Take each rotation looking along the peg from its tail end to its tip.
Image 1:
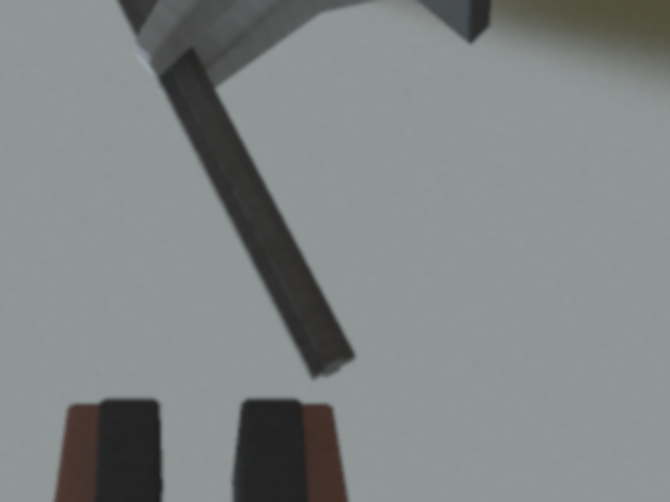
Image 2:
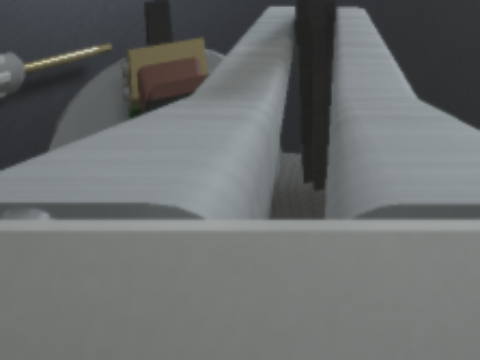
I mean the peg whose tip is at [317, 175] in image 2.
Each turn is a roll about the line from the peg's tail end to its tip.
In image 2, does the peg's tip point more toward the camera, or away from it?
away
